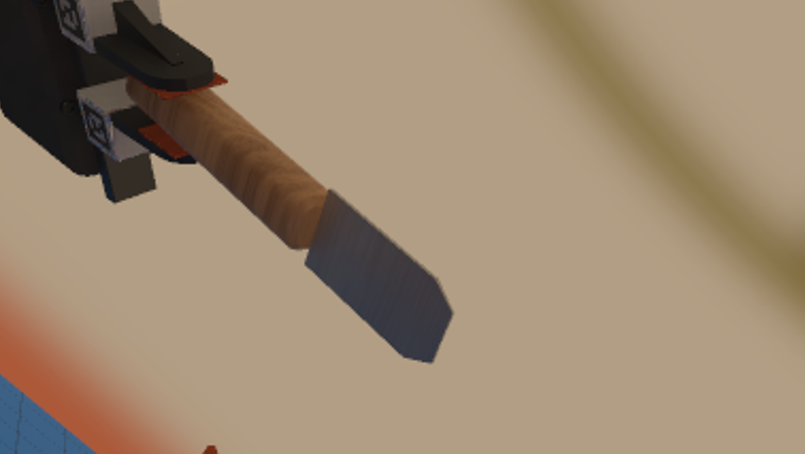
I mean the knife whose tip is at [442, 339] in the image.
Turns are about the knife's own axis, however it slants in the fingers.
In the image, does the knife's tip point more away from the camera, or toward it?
Toward

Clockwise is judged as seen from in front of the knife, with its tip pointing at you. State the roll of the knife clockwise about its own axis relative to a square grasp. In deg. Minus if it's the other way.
20

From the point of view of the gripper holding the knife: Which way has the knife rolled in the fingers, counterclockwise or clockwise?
Counterclockwise
